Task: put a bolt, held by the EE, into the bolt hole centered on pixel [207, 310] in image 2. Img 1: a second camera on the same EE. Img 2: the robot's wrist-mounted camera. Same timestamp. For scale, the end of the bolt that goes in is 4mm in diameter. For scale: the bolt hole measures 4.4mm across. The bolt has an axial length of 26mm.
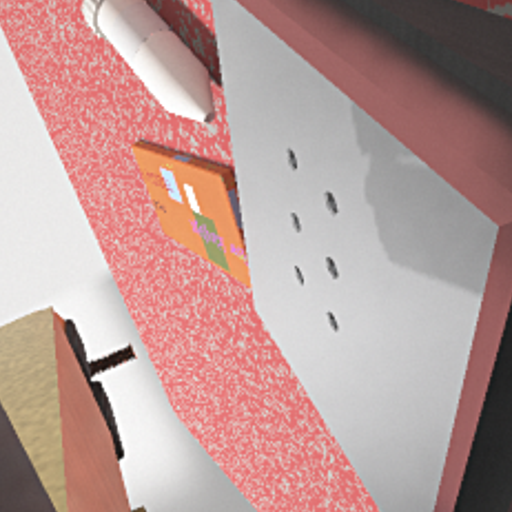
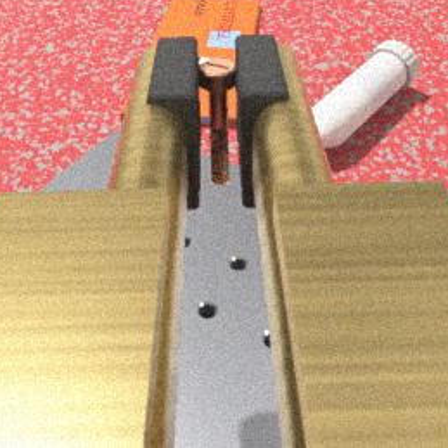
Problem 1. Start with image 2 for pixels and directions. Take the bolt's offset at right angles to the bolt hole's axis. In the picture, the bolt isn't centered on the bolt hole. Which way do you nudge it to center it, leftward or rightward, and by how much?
Leftward, 2.6 mm
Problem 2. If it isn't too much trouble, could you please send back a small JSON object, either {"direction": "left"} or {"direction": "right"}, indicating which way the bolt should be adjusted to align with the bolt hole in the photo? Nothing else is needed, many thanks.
{"direction": "left"}
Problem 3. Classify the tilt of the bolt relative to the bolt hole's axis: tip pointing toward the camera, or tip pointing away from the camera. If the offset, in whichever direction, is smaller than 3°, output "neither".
neither
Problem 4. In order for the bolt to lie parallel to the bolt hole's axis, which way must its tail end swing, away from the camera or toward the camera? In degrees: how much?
Away, 0.2°
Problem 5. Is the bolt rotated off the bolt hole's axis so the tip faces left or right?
Right
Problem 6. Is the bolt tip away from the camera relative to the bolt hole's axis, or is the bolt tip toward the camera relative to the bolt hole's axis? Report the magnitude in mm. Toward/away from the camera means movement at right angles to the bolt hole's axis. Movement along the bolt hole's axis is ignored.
Toward, 11.4 mm
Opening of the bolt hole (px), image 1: (331, 268)
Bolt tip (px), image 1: (133, 350)
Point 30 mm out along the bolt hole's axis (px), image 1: (200, 318)
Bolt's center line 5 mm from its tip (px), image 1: (112, 360)
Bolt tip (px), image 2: (220, 179)
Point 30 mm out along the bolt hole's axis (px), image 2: (208, 210)
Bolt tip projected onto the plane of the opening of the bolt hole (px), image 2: (217, 349)
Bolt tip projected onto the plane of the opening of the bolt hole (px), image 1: (352, 267)
